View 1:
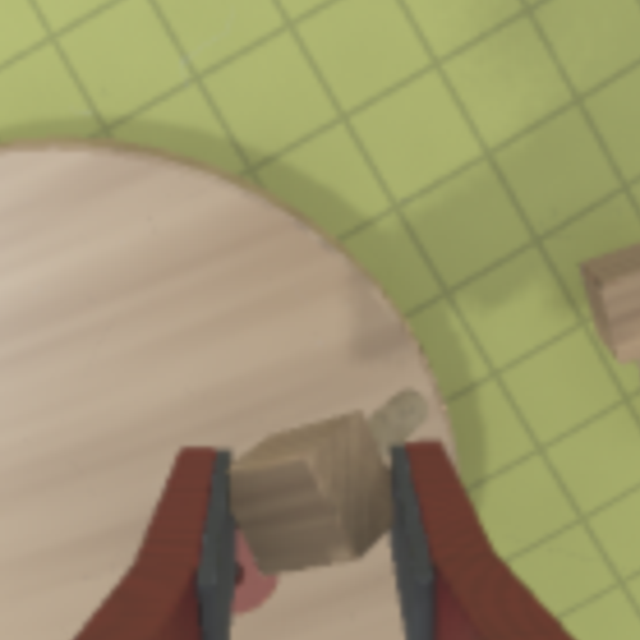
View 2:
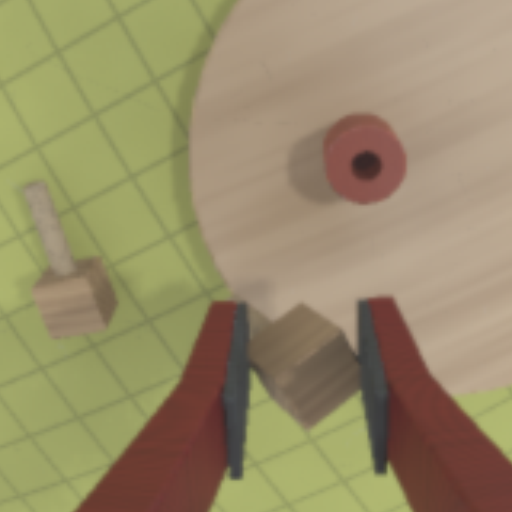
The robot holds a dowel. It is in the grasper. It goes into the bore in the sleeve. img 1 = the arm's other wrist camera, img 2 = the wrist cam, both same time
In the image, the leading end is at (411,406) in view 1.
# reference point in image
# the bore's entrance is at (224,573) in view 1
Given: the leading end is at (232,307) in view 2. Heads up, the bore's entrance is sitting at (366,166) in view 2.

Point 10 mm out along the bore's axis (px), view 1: (220,609)
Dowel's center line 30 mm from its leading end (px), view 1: (305,500)
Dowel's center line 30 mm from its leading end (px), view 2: (309,369)
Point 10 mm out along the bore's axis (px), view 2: (371,180)
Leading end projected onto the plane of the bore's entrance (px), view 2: (233,301)
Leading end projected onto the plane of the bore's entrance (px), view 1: (409,397)

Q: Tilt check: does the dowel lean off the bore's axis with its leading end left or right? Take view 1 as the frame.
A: Right

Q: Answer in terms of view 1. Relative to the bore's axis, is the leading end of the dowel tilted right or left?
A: Right

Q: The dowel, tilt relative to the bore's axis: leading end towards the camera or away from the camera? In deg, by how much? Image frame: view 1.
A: Towards, 0.6 deg

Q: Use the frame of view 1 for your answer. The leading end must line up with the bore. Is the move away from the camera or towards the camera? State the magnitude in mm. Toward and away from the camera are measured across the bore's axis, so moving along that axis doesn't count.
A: Away, 28 mm

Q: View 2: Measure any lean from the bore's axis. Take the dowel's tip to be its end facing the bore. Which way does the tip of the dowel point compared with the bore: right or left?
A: Left

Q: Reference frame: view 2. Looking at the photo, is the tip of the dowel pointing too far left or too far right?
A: It's pointing too far left.
